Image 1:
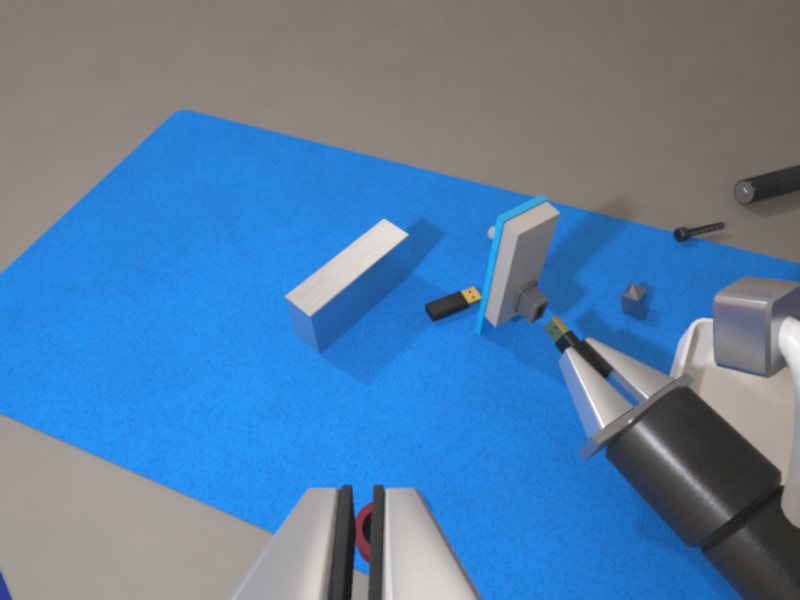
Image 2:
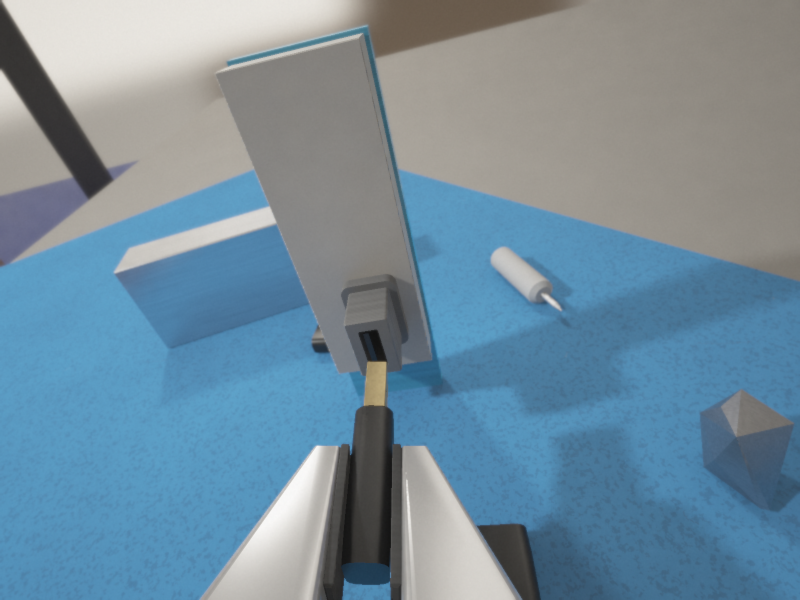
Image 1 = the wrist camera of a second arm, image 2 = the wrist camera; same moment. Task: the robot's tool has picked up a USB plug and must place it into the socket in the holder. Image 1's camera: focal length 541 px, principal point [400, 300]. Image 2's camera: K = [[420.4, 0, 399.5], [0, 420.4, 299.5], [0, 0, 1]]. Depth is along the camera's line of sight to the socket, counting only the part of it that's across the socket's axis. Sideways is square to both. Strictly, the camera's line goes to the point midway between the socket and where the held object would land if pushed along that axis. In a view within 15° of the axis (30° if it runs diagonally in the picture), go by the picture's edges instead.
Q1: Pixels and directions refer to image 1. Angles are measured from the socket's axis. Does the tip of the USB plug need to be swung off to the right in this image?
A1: No.
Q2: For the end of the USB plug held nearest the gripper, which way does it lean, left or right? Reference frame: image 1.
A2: left
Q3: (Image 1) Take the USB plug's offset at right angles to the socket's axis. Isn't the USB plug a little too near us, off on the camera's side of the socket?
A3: No
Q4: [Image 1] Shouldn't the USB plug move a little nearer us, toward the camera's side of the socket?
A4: Yes
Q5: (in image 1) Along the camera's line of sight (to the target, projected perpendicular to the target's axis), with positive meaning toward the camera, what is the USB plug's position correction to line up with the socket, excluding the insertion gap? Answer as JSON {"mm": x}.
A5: {"mm": 1.7}
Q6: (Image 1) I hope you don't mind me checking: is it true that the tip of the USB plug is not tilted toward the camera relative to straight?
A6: No
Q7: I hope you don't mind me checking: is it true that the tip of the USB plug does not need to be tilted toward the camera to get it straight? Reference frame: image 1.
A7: Yes
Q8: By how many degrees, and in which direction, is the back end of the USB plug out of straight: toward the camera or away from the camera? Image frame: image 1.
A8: 5°, away from the camera
